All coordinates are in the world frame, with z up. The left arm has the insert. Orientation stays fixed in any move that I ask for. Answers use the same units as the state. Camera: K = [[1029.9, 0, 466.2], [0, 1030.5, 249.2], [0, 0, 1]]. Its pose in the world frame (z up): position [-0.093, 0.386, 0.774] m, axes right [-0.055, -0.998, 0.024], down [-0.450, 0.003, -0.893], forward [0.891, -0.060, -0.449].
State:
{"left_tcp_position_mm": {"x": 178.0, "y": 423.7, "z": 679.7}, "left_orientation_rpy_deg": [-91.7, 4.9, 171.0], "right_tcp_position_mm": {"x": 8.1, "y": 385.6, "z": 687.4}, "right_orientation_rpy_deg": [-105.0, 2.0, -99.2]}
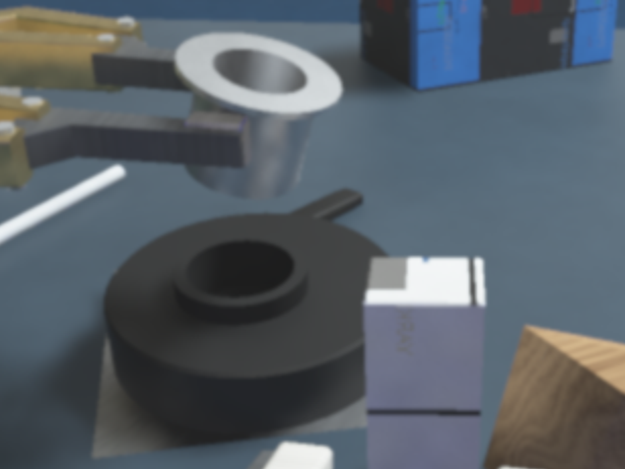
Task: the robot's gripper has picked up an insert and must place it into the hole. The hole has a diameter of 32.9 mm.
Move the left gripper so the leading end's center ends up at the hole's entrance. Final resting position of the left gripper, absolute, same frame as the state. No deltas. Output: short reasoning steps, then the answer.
Now at {"x": 178.0, "y": 423.7, "z": 679.7}
Move by {"x": 10.2, "y": 4.4, "z": -37.5}
x: 178.0 + 10.2 = 188.2
y: 423.7 + 4.4 = 428.1
z: 679.7 - 37.5 = 642.2
=> {"x": 188.2, "y": 428.1, "z": 642.2}
